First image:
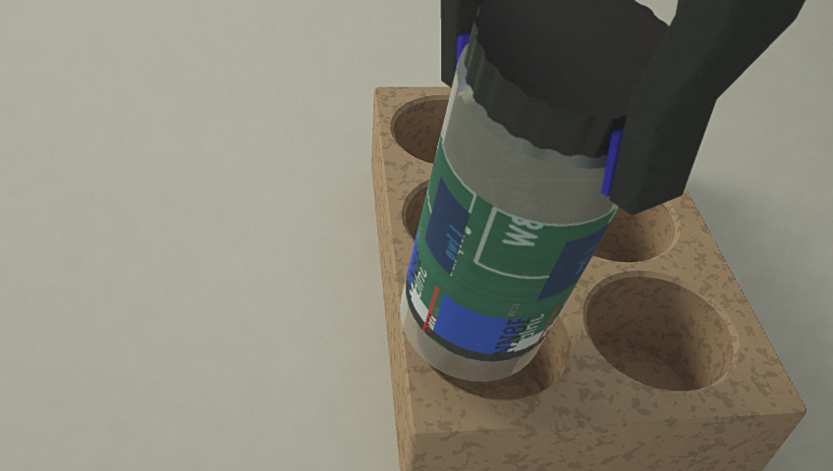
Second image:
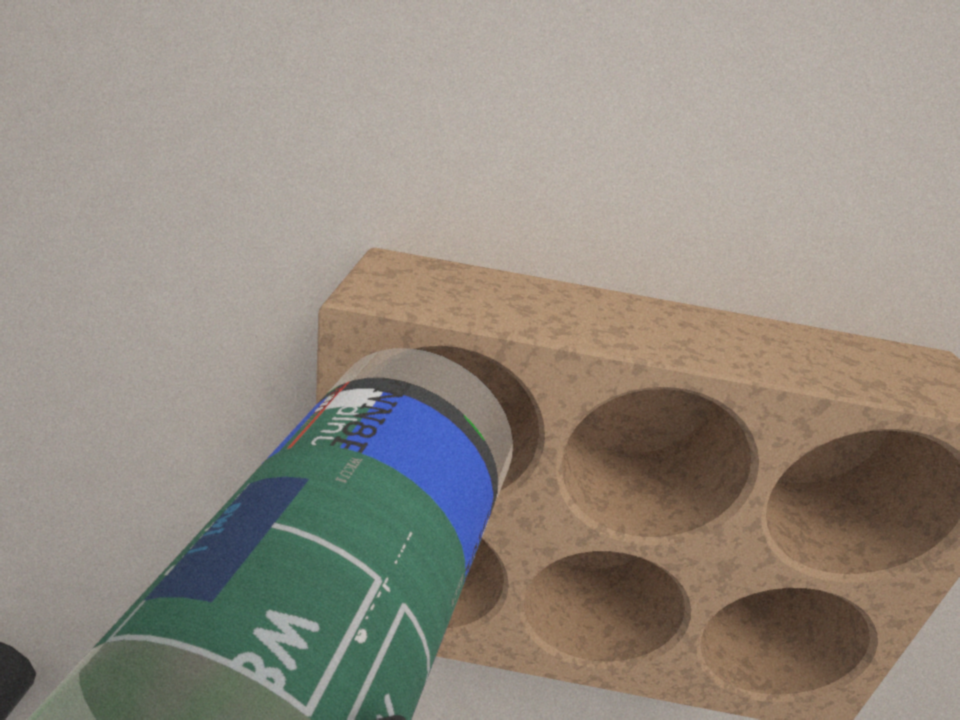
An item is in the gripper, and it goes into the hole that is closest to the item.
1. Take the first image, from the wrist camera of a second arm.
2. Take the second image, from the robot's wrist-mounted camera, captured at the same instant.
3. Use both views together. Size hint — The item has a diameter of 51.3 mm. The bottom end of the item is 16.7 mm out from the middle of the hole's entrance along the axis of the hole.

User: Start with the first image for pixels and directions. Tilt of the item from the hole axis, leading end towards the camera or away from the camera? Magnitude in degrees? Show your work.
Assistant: If it were straight, the item would be seen about 41° from end-on
It's seen about 33° from end-on
Its rear end leans 41 - 33 = 8° towards the camera, so its leading end points away from the camera
=> away, 8°
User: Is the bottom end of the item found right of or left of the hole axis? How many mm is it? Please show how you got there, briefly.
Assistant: Leading end at (471,317), hole at (496,333)
Gap along the axis ≈ 16.7 mm
Pushed straight in, it lands at (466,346)
Its miss has a component of 27.0 px left
Scale that way ≈ 2.71 px/mm
Offset = 27.0 / 2.71 = 10.0 mm
=> left, 10.0 mm
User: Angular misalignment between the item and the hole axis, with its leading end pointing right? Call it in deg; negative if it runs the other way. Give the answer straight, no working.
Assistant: -6
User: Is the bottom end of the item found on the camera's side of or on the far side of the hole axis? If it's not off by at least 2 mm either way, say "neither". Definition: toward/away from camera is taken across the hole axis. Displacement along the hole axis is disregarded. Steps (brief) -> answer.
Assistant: The first image: leading end at (471,317), hole at (496,333)
The second image: leading end at (423,427), hole at (446,432)
Let g be the gap along the axis, d the offset away from the first image's camera, and s the offset to the right in the first image
s ≈ -10.0 mm
In the first image it looks 3.5 mm out along the axis: 0.64 g + 0.77 d + 0.02 s = 3.5
In the second image it looks -6.6 mm across the axis (right is positive): 0.97 d - 0.23 s = -6.6
Solving: g = 16.8 mm, d = -9.2 mm
=> camera's side
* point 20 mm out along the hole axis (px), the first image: (504,298)
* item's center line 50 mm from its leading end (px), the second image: (337,565)
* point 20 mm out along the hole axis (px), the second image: (435,473)
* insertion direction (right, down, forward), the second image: [0.11, -0.47, 0.88]
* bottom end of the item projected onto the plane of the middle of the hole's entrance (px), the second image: (433,395)
